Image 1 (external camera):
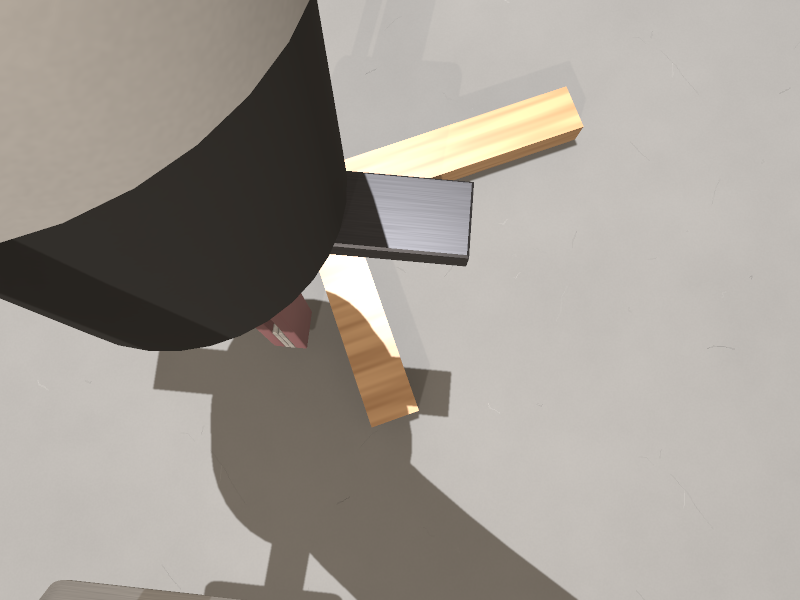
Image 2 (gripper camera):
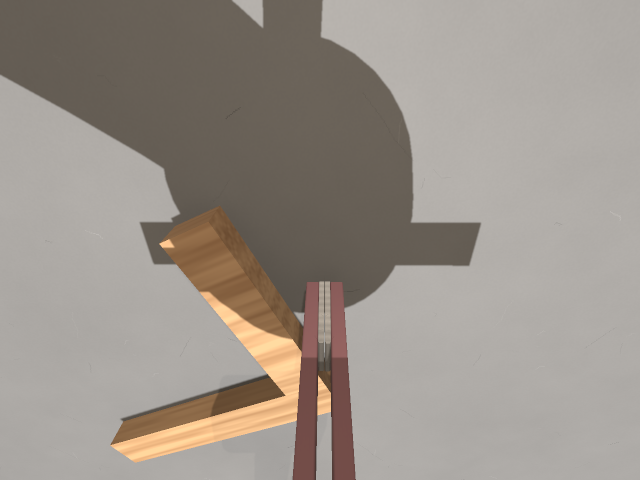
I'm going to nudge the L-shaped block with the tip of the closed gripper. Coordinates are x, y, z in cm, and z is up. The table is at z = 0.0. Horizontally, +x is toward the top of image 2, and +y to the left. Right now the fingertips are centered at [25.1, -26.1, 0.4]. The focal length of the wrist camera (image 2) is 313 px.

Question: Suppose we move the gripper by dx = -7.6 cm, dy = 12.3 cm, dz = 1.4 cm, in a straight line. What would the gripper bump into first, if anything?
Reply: The L-shaped block

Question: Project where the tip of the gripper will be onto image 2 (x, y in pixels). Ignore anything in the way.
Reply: [66, 436]

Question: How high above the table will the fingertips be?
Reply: 1.8 cm

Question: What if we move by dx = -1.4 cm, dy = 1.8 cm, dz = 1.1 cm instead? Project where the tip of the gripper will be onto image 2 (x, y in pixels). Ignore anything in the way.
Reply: [278, 342]

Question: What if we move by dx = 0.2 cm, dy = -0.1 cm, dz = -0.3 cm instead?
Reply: [326, 287]

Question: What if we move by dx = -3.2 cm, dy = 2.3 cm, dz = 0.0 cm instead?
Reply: [271, 350]

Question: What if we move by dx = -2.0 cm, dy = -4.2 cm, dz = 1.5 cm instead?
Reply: [435, 365]
